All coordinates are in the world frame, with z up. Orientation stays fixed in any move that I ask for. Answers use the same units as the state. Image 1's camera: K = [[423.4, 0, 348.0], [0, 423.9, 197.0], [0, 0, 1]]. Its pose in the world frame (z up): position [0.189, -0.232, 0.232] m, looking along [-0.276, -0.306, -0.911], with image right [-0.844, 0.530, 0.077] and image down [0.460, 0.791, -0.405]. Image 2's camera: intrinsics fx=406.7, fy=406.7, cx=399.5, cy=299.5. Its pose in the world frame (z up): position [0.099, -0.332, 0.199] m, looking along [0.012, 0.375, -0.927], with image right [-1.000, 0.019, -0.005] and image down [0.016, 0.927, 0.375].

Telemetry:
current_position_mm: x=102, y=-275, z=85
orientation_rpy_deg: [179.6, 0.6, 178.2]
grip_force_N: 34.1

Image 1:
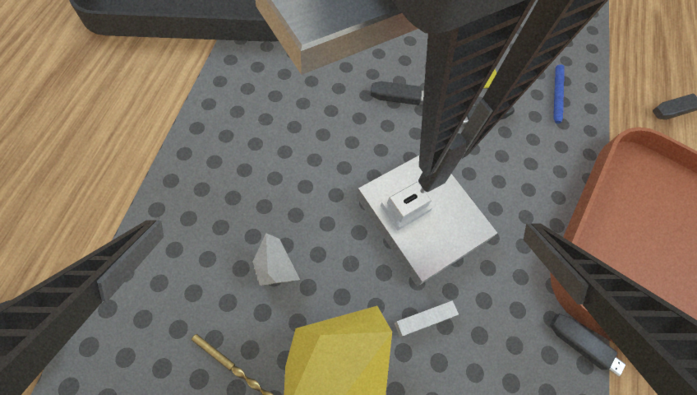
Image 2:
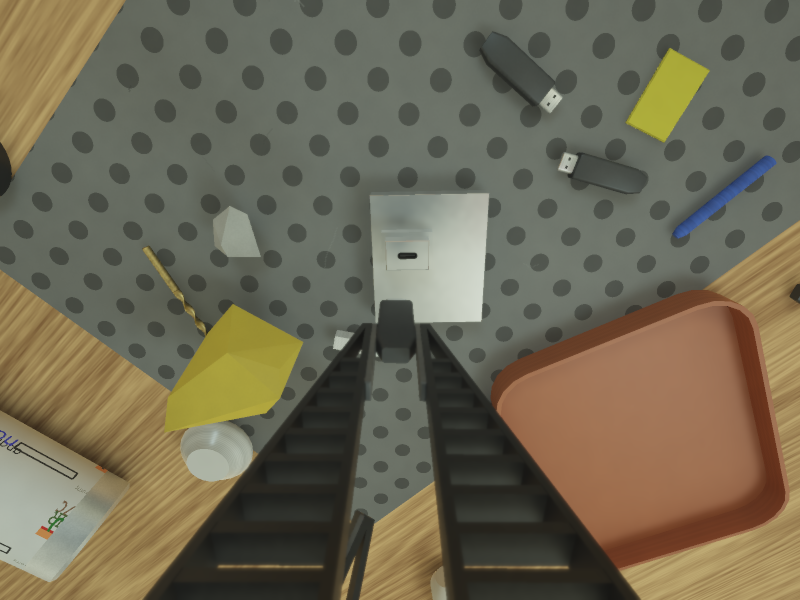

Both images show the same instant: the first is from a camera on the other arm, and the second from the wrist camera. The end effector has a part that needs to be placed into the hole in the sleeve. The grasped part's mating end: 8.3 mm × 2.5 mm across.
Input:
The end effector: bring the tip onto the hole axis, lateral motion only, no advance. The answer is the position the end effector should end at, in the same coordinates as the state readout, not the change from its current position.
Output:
x=97, y=-283, z=85
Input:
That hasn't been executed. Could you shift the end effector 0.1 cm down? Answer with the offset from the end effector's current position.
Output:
x=0, y=0, z=-1
